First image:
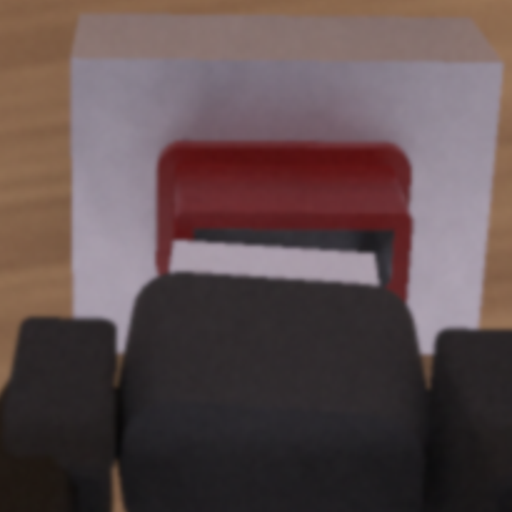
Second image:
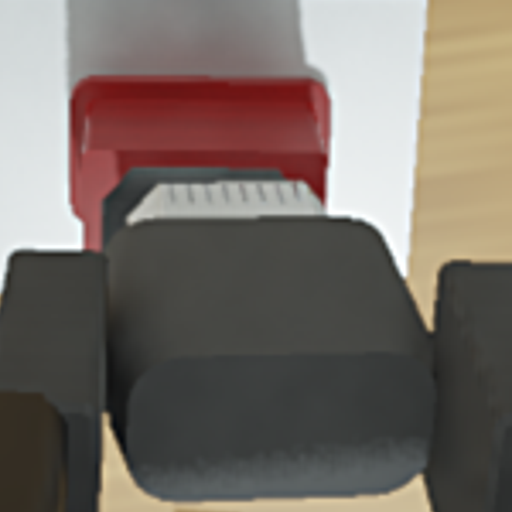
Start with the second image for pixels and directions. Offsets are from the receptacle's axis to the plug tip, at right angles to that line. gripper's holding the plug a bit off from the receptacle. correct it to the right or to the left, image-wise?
to the left
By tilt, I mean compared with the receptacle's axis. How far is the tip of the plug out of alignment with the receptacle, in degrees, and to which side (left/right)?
5 degrees, left
